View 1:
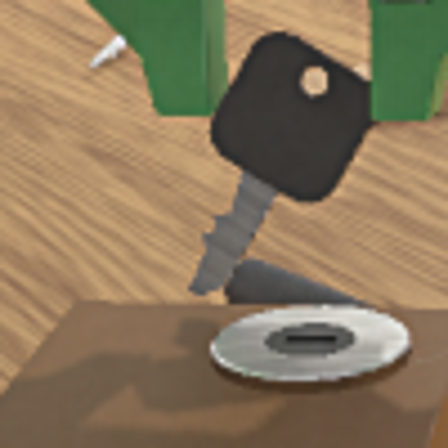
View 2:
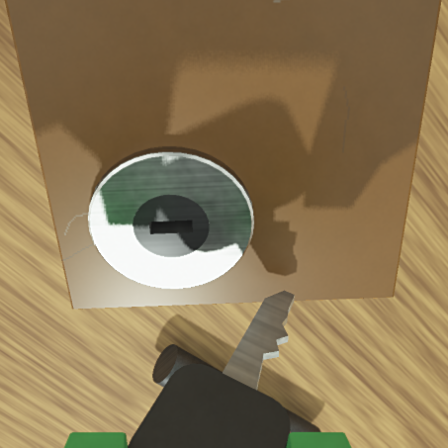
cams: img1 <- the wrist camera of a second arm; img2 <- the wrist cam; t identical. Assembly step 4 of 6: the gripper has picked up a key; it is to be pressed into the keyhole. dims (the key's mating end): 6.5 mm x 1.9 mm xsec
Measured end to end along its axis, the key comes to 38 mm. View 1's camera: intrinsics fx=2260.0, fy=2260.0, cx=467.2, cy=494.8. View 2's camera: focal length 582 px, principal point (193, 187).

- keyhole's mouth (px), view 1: (310, 339)
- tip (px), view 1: (195, 292)
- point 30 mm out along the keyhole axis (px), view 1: (298, 123)
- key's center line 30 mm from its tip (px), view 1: (299, 109)
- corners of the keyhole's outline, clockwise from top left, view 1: (287, 335), (338, 336), (334, 343), (283, 342)
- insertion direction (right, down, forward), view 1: [0.02, 0.90, 0.43]
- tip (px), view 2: (289, 295)
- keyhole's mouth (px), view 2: (171, 227)
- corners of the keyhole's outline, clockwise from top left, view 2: (148, 221), (192, 219), (192, 232), (150, 234)
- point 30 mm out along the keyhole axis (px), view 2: (160, 372)
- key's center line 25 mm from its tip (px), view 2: (221, 421)
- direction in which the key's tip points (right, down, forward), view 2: [0.50, -0.63, 0.59]
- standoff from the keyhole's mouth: 1 mm
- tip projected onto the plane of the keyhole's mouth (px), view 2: (288, 292)
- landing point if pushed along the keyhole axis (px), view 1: (195, 298)

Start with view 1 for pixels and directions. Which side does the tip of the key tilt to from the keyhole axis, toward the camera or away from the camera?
toward

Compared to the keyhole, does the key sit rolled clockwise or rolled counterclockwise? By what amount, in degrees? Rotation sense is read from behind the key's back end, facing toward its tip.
clockwise, 3°

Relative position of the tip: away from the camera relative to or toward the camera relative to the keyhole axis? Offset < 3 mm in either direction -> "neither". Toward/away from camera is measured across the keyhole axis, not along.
away

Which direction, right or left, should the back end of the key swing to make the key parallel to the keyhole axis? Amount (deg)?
left, 33°

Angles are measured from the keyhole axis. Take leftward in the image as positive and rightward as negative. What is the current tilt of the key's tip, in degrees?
33°

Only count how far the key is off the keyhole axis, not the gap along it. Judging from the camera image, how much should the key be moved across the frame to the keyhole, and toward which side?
15 mm toward the right

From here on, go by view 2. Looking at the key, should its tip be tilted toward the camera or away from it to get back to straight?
away

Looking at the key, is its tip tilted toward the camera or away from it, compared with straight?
toward
